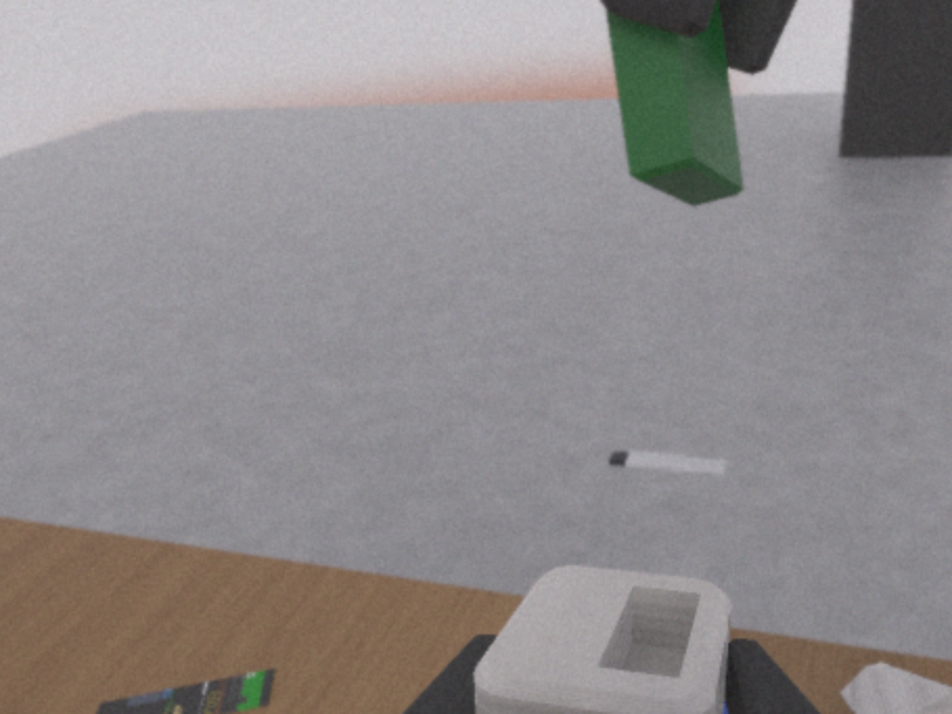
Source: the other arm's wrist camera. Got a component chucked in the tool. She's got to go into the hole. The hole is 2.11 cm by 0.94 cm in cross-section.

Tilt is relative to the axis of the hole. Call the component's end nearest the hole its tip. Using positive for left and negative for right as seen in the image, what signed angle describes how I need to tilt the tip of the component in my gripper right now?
10°
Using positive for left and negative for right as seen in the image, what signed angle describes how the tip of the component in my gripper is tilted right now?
-10°
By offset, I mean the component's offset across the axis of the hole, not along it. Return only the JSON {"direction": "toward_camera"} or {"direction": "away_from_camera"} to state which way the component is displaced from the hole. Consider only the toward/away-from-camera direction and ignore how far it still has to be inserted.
{"direction": "away_from_camera"}
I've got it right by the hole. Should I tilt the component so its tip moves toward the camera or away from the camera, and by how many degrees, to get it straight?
Tip away from the camera, 12°
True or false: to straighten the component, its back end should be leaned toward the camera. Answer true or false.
true
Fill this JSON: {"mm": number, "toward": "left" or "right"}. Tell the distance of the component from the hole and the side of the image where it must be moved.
{"mm": 2.6, "toward": "left"}
